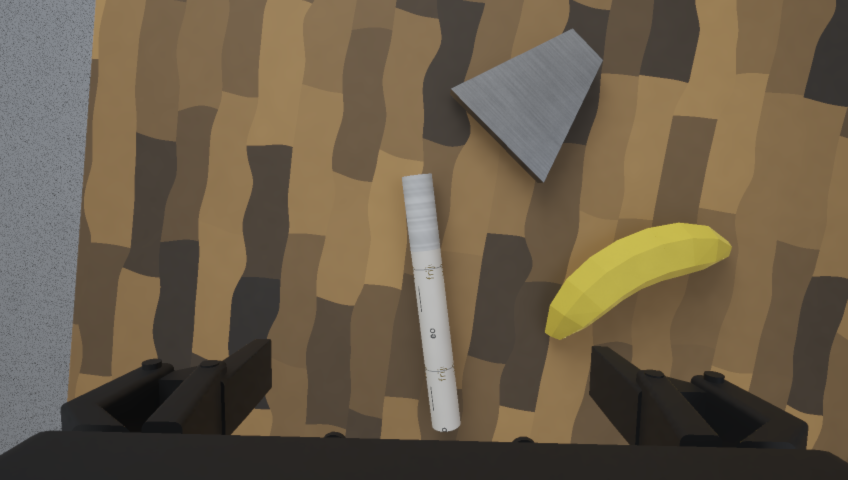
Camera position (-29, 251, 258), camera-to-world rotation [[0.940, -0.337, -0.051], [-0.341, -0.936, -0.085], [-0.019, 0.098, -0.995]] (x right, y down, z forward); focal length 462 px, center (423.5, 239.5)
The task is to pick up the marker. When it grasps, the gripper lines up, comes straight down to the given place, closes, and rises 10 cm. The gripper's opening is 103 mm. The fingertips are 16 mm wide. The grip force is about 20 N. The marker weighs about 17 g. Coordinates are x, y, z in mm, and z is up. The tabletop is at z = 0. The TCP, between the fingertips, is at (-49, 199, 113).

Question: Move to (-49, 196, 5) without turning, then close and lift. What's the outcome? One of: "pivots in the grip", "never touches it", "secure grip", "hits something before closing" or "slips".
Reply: secure grip

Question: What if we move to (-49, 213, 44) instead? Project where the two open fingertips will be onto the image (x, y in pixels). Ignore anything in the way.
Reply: (311, 283) and (530, 287)

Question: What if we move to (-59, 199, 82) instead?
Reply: (276, 342) and (538, 348)
